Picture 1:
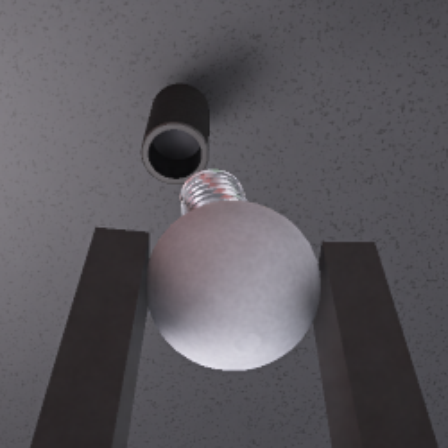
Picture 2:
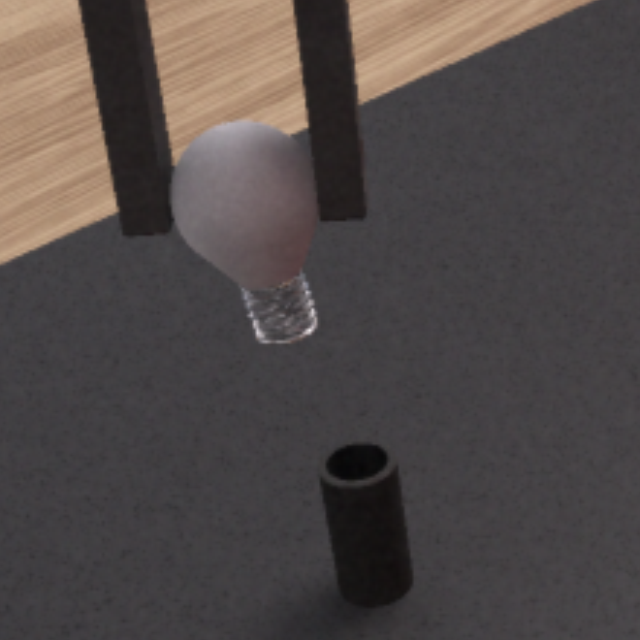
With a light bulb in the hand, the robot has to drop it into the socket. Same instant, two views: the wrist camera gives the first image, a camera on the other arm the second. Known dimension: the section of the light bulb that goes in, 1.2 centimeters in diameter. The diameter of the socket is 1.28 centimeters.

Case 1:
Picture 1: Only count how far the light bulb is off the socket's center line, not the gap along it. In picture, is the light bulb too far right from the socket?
Yes
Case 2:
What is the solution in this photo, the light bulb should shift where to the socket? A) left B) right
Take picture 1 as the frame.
A
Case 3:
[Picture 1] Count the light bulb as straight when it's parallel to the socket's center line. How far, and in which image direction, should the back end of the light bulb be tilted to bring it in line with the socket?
7° to the left
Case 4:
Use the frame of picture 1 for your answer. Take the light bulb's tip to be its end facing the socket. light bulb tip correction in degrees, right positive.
7
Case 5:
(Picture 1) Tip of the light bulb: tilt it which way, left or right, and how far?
7° to the right
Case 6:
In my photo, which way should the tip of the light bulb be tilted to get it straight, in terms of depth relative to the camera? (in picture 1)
Away from the camera
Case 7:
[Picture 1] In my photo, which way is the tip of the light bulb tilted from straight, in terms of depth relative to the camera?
Toward the camera
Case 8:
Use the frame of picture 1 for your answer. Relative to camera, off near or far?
Near
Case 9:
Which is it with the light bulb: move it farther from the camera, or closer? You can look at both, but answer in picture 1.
Move it farther from the camera, 7.5 mm.
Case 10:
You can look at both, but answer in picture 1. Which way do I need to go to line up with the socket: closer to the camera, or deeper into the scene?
Deeper into the scene.
